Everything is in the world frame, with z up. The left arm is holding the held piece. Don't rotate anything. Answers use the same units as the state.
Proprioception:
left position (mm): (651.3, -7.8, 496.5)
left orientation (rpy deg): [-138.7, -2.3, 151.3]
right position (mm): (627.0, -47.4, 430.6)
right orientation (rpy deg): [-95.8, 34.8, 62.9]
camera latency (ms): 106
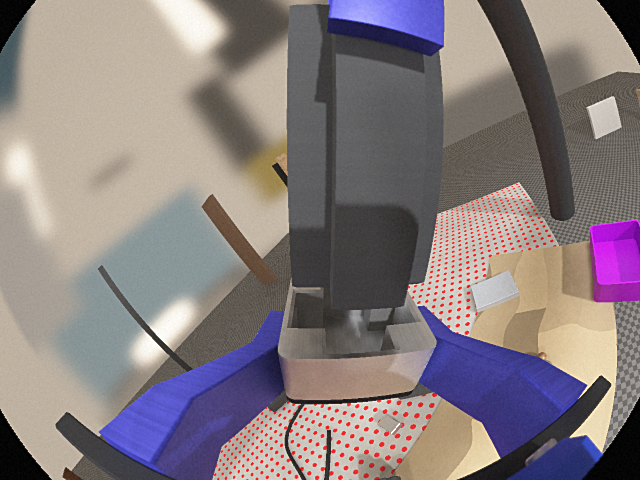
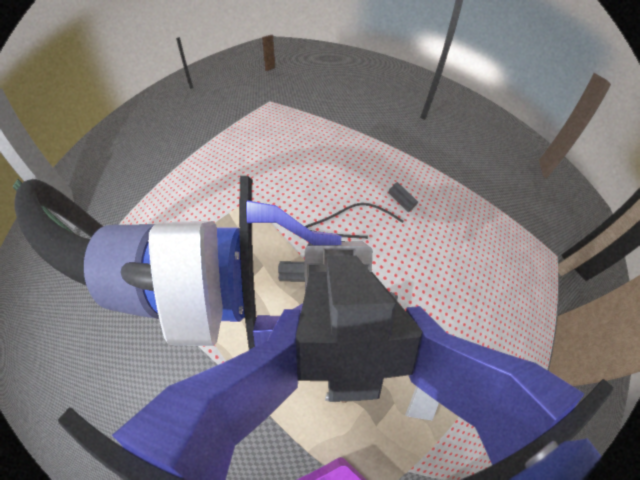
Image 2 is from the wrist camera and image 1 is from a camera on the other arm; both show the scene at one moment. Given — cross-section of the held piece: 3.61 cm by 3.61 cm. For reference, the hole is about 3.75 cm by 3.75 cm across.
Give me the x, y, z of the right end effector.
(627.0, -47.4, 430.6)
